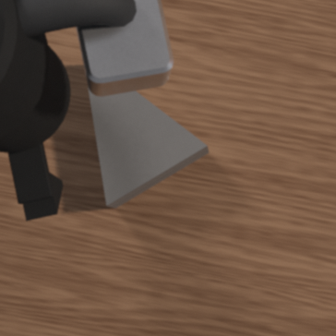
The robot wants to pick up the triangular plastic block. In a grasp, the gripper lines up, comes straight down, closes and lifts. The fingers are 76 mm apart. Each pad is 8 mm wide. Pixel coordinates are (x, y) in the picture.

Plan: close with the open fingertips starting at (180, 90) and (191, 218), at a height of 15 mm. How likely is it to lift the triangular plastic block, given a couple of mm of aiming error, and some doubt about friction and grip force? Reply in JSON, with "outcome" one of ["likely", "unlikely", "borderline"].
{"outcome": "borderline"}
